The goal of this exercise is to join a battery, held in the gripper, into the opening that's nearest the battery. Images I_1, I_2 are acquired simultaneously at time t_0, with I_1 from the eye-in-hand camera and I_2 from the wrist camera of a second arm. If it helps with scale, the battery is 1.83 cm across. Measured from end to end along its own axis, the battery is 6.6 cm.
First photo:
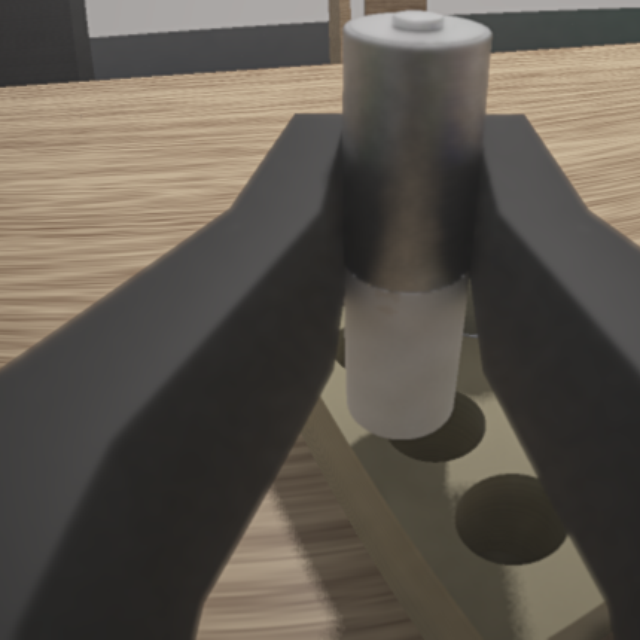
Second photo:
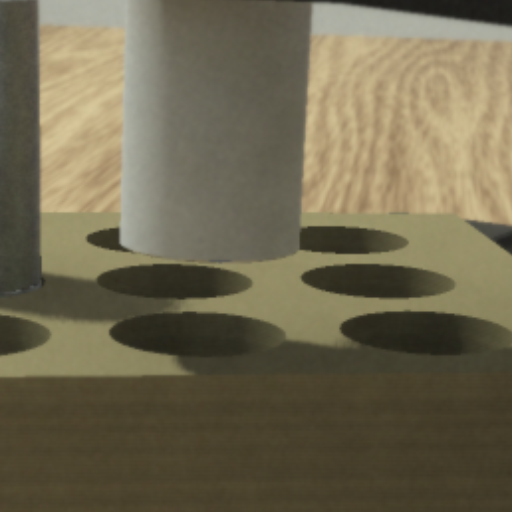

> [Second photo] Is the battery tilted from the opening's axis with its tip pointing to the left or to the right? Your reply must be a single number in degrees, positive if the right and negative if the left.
-1
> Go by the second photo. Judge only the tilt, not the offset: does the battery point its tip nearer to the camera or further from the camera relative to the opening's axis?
nearer
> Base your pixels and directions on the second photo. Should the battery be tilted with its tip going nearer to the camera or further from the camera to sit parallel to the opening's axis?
further
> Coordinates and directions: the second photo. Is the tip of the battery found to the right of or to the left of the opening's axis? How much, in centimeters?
0.10 cm right
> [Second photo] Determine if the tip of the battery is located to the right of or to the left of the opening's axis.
right
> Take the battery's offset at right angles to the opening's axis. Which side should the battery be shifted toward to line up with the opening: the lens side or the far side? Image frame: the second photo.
the far side
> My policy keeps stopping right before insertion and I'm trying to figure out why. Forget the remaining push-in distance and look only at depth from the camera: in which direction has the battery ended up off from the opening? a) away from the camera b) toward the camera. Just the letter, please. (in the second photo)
b
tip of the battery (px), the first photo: (400, 400)
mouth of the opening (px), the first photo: (435, 423)
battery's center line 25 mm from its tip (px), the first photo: (405, 291)
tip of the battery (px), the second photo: (209, 248)
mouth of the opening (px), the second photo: (197, 333)
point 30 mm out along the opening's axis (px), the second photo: (204, 49)
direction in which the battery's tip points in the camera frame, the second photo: [-0.04, 0.95, 0.30]
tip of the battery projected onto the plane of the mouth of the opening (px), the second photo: (206, 351)
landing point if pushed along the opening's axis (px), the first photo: (400, 437)
